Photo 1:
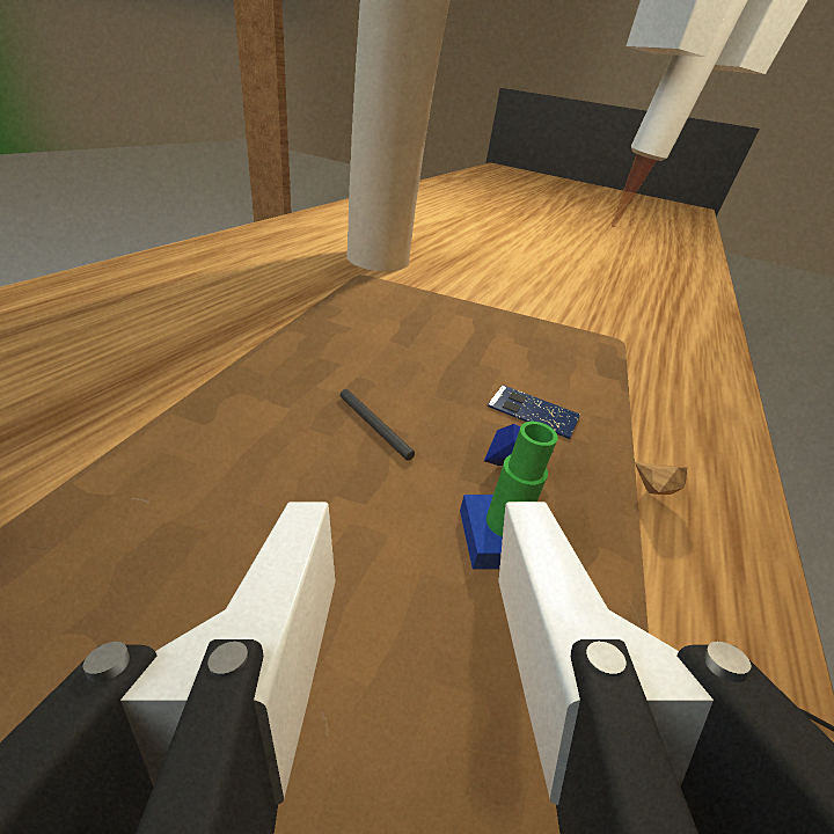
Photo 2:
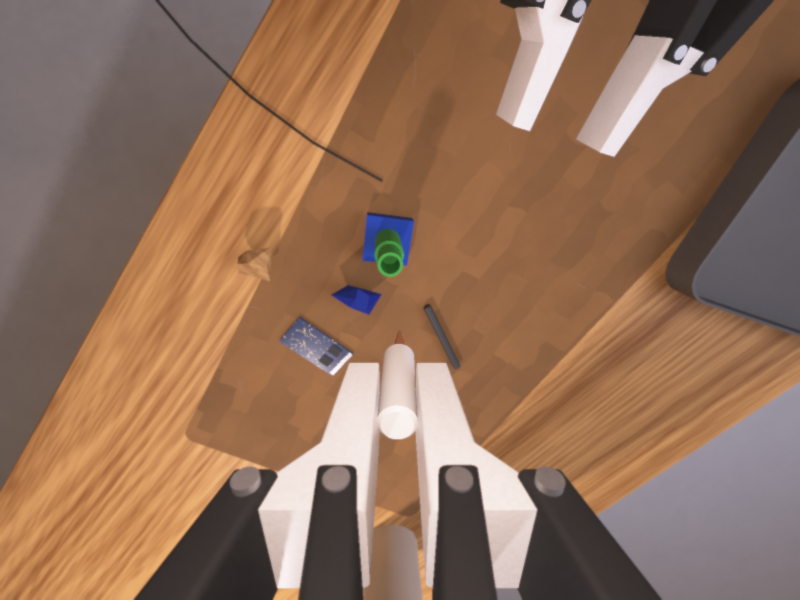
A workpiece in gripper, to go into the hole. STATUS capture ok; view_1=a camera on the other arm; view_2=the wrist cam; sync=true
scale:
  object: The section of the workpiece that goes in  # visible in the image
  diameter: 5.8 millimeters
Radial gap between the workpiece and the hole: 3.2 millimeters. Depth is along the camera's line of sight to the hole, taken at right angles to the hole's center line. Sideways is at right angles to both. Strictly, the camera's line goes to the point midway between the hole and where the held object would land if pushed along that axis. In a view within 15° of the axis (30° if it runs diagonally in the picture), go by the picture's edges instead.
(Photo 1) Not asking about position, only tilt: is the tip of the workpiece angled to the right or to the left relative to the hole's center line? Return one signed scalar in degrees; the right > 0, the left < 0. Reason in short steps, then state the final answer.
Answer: Tip at (613, 226)
30 mm back along its center line: (667, 113)
If it were straight, that would be at (655, 110)
The difference has a component of 12.5 px to the right
At about 3.93 px/mm, that's 12.5 / 3.93 = 3.2 mm
Its tail end leans asin(3.2 / 30) = 6° that way, so its tip points to the left
Answer: -6

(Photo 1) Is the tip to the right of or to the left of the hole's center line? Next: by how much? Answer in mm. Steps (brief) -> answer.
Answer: Tip at (613, 226), hole at (538, 433)
Gap along the axis ≈ 83.6 mm
Pushed straight in, it lands at (537, 432)
Its miss has a component of 1.7 px to the left
Scale that way ≈ 2.45 px/mm
Offset = 1.7 / 2.45 = 0.7 mm
Answer: 0.7 mm left
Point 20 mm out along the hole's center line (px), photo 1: (553, 394)
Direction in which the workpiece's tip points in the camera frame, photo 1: [-0.21, 0.74, 0.64]
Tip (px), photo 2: (399, 331)
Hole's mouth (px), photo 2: (390, 264)
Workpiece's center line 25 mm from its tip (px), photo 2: (398, 363)
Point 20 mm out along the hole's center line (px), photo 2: (391, 275)
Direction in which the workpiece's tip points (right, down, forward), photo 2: [0.02, -0.34, 0.94]
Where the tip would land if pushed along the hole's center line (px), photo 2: (391, 265)

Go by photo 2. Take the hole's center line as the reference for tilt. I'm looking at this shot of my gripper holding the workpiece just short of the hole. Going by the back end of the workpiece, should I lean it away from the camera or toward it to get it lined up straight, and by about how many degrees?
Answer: Away from the camera, 5°

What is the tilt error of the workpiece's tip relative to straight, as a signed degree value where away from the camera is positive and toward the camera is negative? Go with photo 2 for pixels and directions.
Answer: +5°
